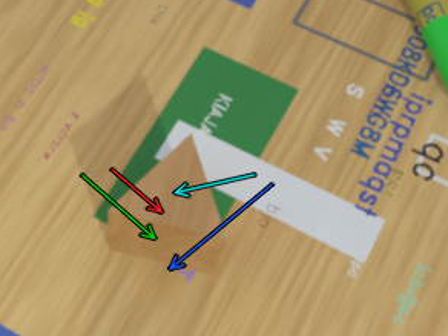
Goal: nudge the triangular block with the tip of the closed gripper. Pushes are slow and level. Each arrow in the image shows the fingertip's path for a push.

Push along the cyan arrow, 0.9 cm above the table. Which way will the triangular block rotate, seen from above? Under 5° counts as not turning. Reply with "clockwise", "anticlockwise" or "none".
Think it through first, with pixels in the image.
The push goes from [254, 174] to [175, 192].
In the image, it goes mostly left.
The center of mass is at [171, 214]. Projected to the push's height, it's at [169, 226].
The push's line passes above the center of mass.
Pushing left, above the center of mass, turns it counterclockwise.
Answer: anticlockwise
